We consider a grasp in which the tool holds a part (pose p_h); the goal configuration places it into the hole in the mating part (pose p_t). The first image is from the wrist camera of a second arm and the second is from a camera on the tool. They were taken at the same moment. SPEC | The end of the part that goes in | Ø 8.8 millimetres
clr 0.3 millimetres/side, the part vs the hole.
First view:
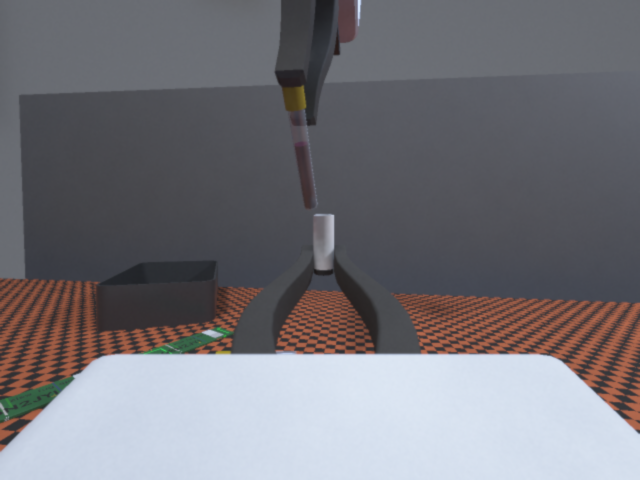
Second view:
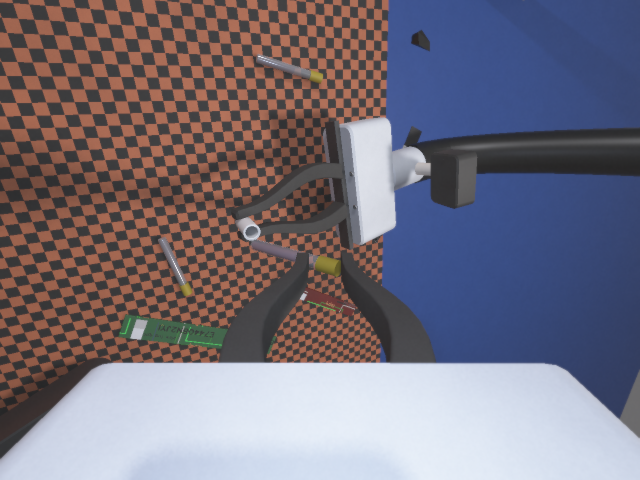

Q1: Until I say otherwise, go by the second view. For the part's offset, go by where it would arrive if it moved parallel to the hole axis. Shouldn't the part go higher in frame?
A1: Yes
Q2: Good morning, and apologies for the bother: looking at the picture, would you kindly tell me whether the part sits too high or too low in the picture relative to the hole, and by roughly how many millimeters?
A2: Too low, by 8 mm
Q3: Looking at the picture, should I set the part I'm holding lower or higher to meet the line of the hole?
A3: higher
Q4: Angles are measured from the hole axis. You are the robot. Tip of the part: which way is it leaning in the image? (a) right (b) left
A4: b
